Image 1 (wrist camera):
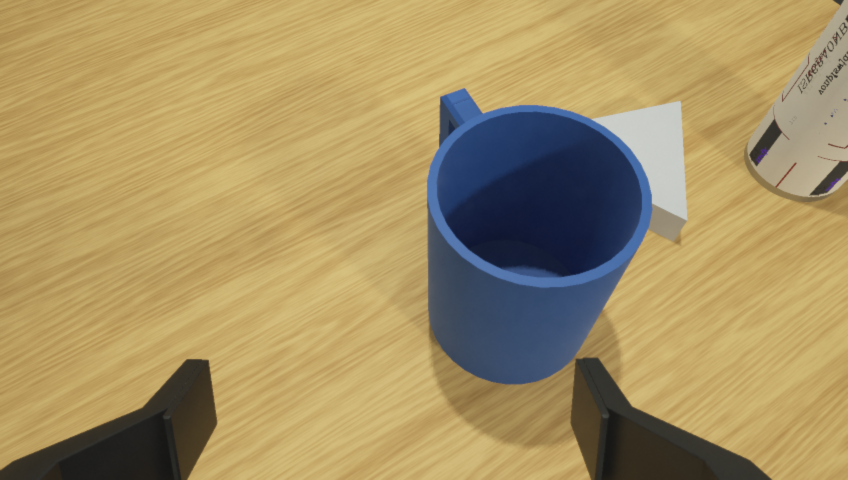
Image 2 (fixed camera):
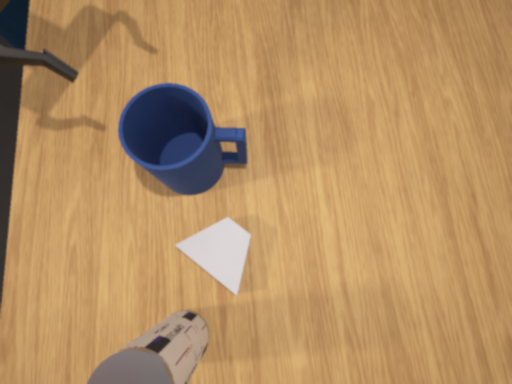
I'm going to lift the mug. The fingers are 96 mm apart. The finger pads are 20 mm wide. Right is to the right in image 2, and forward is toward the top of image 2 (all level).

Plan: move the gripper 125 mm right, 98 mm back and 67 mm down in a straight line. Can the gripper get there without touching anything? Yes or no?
No
